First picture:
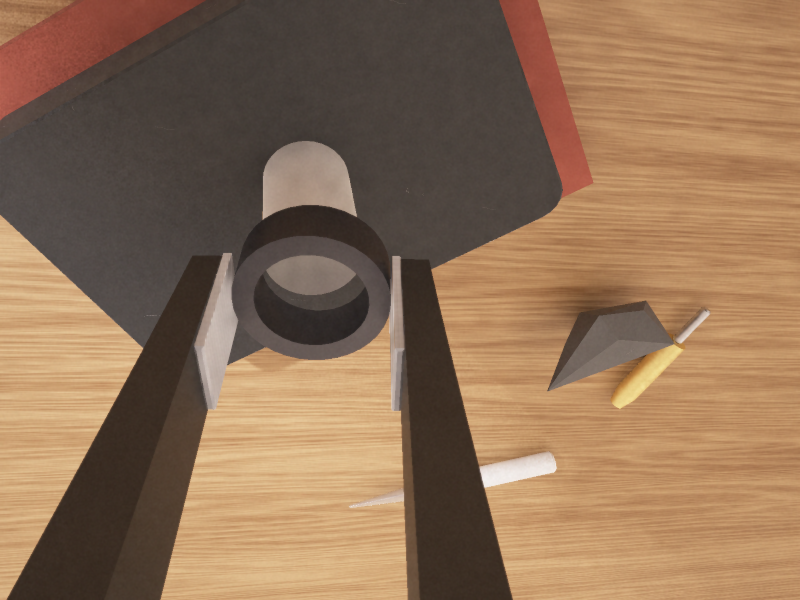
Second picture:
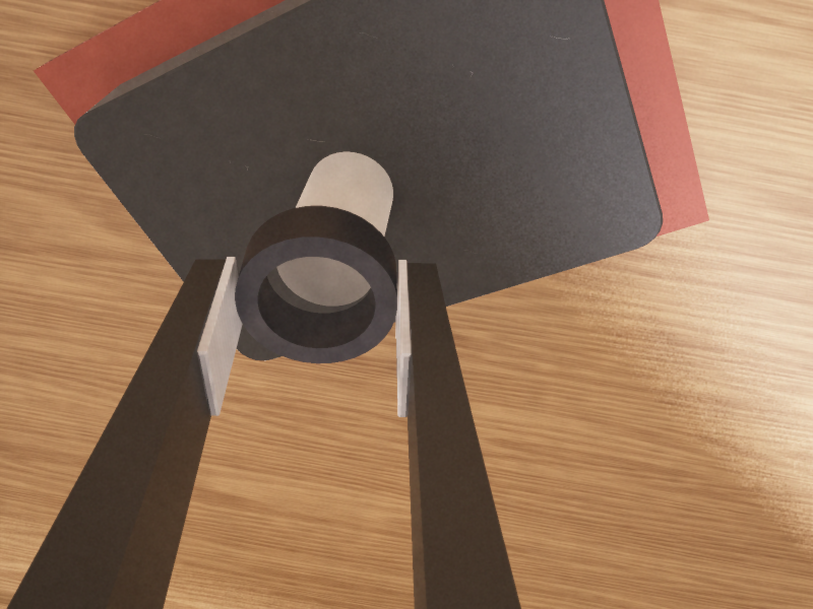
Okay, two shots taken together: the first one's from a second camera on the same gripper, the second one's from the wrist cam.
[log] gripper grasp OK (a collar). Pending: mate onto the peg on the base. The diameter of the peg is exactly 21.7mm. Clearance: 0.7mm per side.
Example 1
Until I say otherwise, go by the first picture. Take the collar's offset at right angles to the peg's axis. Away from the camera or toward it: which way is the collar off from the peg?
away
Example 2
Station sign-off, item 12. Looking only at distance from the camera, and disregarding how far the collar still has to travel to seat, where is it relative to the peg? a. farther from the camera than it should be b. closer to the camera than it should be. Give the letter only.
a
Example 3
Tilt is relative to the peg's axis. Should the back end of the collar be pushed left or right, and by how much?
Right, 7°
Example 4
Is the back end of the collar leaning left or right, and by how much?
Left, 7°
